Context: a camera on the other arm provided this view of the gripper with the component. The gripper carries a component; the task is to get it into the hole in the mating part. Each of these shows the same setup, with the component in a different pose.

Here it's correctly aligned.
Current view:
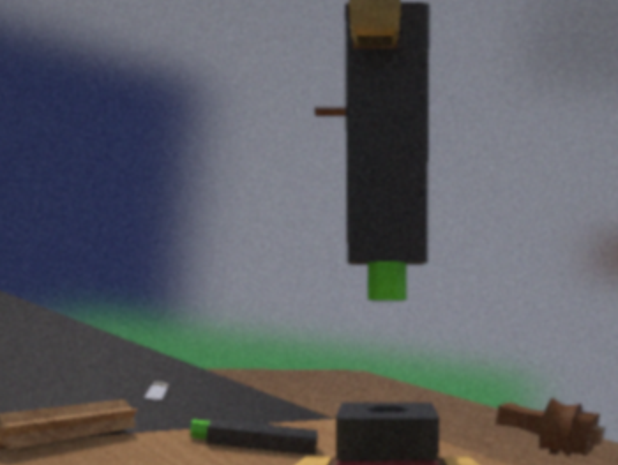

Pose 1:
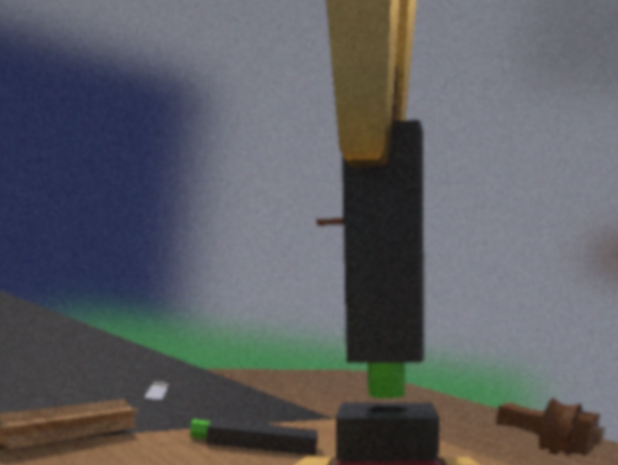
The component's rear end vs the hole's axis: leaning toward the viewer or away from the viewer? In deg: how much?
0°
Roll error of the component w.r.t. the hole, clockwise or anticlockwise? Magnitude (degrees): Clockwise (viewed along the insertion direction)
clockwise, 9°
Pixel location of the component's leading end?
(386, 396)

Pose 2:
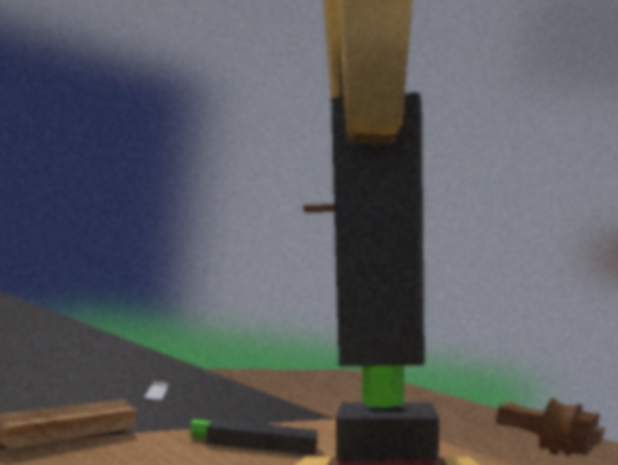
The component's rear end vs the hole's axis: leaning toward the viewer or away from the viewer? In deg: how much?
0°
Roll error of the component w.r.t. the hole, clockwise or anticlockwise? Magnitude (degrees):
clockwise, 7°
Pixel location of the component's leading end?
(383, 403)

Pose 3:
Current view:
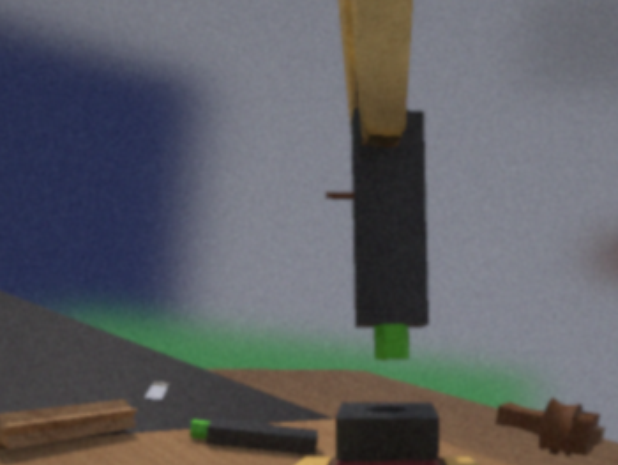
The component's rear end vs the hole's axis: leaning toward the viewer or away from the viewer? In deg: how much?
away, 8°
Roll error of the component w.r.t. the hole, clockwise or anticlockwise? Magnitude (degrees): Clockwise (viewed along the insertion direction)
anticlockwise, 8°
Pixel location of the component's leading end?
(392, 359)
